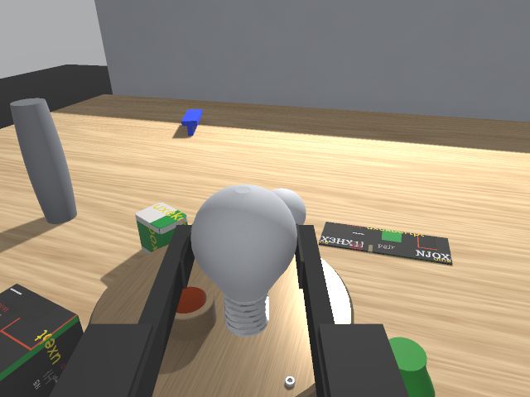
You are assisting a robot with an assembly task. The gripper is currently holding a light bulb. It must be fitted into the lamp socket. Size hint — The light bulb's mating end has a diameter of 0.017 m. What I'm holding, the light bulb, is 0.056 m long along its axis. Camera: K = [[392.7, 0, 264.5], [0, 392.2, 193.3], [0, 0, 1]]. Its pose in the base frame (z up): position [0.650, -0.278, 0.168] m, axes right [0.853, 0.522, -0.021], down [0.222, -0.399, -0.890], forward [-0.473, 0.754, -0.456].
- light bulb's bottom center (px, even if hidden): (246, 321)
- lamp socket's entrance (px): (187, 299)
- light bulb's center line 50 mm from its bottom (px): (243, 205)
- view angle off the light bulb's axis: 46°
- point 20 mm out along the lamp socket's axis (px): (182, 264)
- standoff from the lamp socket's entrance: 11.7 mm
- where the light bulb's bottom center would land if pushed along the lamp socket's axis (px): (248, 343)
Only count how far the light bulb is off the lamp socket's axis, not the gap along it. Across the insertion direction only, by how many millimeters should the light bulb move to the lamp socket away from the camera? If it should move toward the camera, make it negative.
+30.5 mm
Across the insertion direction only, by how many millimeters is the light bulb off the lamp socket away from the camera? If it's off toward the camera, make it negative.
-30.5 mm
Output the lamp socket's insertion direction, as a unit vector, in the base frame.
[0.00, 0.00, -1.00]
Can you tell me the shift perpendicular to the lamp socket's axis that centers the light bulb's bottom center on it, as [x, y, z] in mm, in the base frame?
[-37.8, 6.9, 0.0]
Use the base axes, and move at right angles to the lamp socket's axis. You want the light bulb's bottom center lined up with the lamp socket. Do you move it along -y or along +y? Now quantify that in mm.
+y, 6.9 mm
